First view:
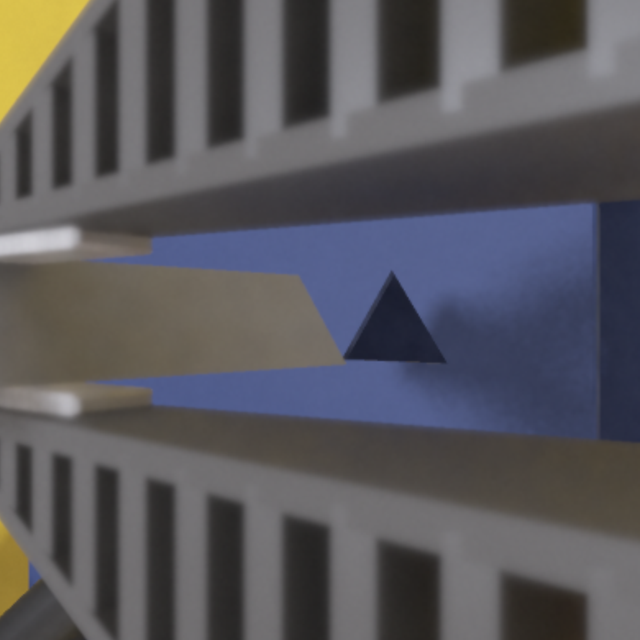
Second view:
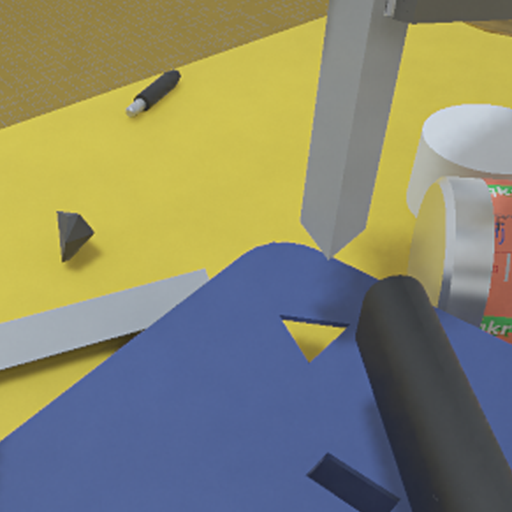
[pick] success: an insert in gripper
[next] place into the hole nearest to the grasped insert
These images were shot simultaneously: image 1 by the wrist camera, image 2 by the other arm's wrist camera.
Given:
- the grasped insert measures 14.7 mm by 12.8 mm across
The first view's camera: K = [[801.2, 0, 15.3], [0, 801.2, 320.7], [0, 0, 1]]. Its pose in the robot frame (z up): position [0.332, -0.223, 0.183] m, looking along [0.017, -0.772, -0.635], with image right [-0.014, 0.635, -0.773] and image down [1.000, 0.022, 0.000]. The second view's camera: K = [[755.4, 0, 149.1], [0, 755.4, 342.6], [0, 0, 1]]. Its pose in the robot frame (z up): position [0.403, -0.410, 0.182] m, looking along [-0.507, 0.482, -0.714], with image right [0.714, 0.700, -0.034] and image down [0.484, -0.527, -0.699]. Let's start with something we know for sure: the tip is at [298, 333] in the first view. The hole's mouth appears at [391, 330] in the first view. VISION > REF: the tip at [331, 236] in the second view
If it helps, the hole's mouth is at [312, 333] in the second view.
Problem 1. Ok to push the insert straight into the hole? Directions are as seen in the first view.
Yes. It's lined up and straight, so slide it straight in.
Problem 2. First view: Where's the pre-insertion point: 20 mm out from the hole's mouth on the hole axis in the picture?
[330, 331]
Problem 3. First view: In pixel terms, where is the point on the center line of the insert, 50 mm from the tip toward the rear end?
[41, 337]
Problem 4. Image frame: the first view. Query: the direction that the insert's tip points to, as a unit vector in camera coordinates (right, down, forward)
[0.77, 0.00, 0.63]
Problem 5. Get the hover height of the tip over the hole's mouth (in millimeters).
30.2 mm
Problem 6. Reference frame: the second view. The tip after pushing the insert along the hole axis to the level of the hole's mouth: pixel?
[314, 332]
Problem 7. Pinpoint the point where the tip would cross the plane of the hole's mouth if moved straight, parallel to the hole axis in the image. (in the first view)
[395, 331]
